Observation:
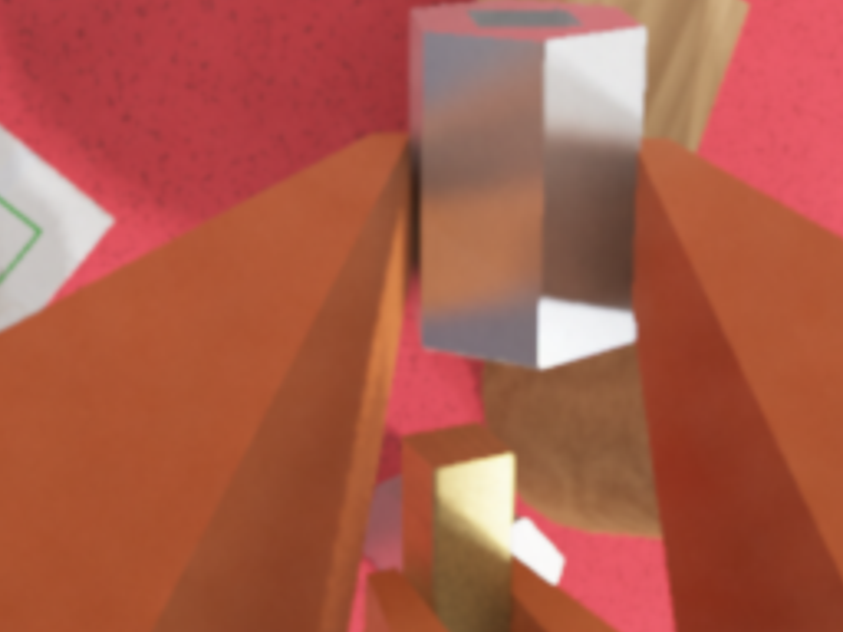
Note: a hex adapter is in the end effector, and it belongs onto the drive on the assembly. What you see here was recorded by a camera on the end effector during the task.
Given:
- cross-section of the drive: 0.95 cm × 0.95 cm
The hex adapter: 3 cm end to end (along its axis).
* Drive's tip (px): (456,444)
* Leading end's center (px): (518,324)
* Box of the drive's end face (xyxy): [399, 421, 516, 470]
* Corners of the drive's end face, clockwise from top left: (399,435), (477,421), (516,454), (434,470)
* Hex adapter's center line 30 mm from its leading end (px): (524,21)
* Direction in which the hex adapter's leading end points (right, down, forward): [-0.01, 0.97, 0.23]

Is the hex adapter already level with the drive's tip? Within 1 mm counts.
No
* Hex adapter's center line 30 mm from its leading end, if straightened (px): (523,20)
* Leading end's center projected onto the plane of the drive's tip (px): (516,495)

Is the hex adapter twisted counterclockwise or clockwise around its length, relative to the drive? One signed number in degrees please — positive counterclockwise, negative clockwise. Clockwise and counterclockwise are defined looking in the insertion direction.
-17

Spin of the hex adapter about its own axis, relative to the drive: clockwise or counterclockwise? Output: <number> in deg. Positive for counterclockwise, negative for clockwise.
-17

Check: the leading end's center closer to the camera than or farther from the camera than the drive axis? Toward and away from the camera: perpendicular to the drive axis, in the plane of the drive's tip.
Closer

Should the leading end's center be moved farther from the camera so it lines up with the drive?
Yes
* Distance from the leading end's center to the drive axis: 13 mm
